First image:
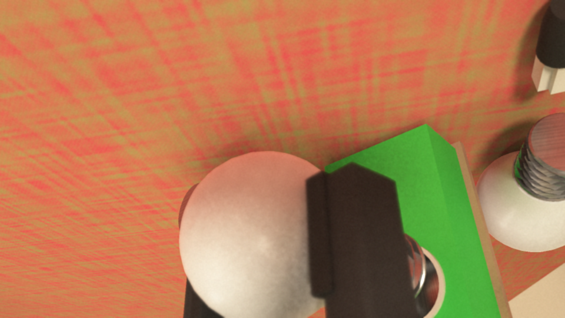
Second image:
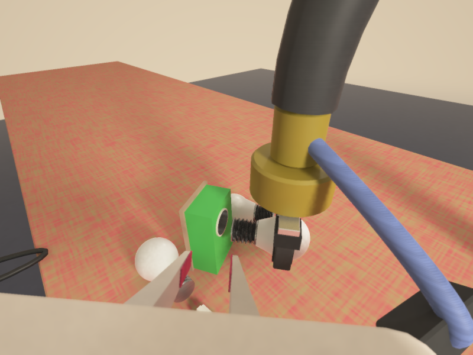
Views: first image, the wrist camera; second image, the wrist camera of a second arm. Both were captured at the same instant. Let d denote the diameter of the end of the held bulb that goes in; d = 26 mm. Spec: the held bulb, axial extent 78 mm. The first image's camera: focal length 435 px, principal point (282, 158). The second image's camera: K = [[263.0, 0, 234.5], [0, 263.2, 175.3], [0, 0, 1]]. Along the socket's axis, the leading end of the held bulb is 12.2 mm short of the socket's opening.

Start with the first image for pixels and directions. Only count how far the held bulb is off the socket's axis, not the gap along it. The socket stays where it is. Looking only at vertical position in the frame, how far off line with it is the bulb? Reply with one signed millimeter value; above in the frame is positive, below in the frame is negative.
+4 mm
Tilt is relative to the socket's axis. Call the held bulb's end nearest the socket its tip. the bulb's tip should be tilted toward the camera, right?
no
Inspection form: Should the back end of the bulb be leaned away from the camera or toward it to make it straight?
The back end should be leaned 9° toward the camera.
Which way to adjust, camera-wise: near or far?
Far.
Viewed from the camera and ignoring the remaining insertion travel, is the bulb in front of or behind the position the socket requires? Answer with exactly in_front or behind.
in_front
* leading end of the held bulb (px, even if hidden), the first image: (395, 269)
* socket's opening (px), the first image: (402, 283)
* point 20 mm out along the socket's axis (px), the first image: (373, 275)
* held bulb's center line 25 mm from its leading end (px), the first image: (344, 256)
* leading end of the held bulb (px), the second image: (232, 229)
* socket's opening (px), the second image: (222, 222)
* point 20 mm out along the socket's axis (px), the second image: (240, 226)
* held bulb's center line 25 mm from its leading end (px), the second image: (256, 232)
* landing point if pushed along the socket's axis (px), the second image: (221, 226)
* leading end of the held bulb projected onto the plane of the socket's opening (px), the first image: (412, 274)
